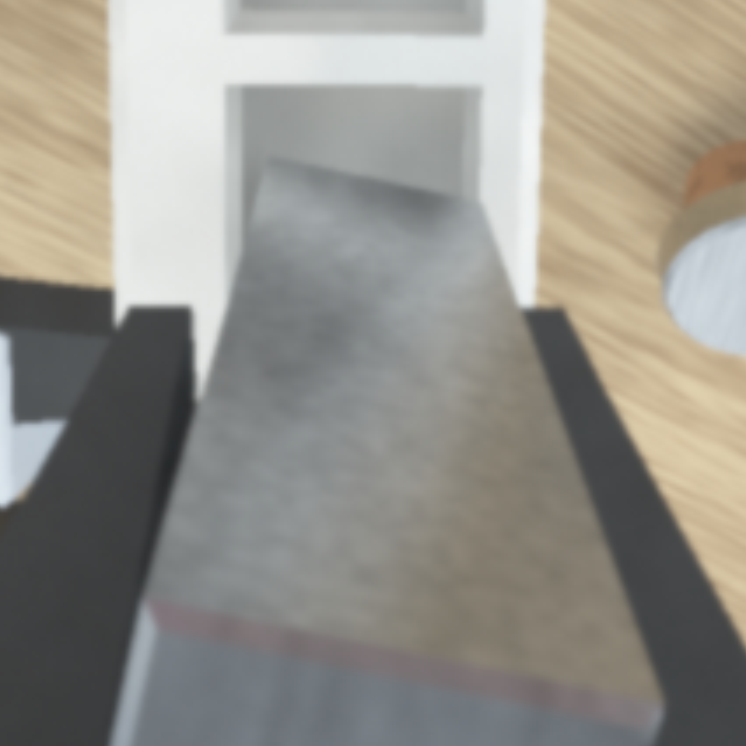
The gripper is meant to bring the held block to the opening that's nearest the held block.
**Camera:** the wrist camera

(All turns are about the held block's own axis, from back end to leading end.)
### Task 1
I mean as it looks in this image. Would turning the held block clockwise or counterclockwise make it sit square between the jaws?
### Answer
Counterclockwise
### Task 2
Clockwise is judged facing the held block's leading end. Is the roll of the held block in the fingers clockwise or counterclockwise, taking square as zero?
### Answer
Counterclockwise
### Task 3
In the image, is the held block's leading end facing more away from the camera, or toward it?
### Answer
Away
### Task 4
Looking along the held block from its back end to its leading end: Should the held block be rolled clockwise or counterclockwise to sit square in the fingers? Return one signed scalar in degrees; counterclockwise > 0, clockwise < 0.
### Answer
12
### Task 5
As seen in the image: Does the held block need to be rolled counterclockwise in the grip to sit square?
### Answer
Yes
